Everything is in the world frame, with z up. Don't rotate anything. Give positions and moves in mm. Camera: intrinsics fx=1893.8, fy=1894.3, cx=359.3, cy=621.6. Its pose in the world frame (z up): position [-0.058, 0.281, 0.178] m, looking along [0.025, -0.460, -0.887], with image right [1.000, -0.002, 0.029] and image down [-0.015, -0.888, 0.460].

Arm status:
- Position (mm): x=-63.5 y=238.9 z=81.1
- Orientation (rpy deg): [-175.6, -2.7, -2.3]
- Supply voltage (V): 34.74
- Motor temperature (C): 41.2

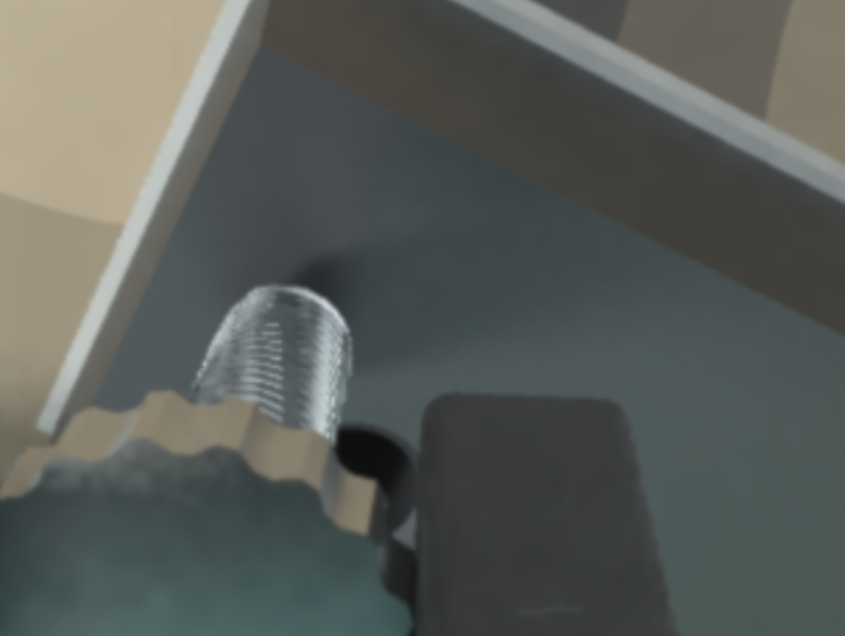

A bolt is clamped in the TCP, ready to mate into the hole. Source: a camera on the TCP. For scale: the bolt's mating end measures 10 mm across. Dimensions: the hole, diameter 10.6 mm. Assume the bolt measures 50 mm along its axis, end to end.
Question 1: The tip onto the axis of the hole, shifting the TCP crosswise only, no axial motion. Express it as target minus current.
x=4.7 y=-14.6 z=-1.2

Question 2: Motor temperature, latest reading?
41.2 C
